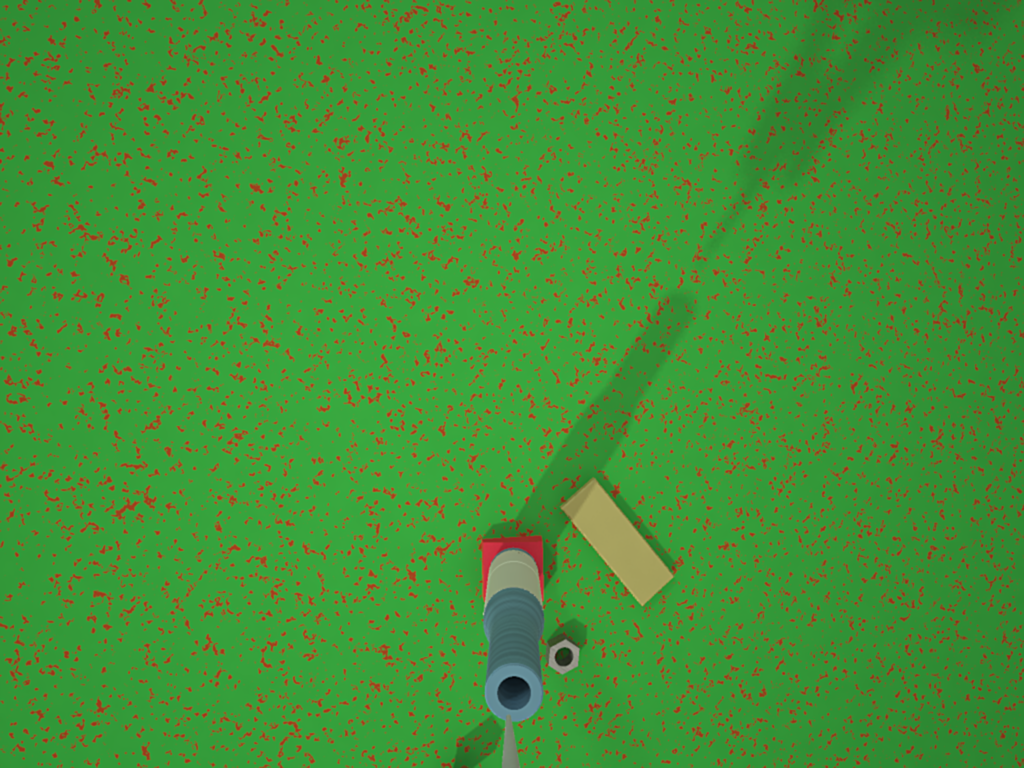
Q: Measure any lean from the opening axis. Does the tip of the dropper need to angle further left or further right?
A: Further right
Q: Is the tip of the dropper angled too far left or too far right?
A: Too far left
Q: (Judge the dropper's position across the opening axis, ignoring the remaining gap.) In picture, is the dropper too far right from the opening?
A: No
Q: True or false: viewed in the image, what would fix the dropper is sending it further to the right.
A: True
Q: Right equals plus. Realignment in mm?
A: 1.3 mm
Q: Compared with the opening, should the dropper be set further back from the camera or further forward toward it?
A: Further back
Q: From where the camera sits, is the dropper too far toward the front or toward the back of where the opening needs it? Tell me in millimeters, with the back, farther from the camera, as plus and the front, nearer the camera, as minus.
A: -1.8 mm
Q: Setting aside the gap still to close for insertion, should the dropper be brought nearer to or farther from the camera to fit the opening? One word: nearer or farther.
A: farther
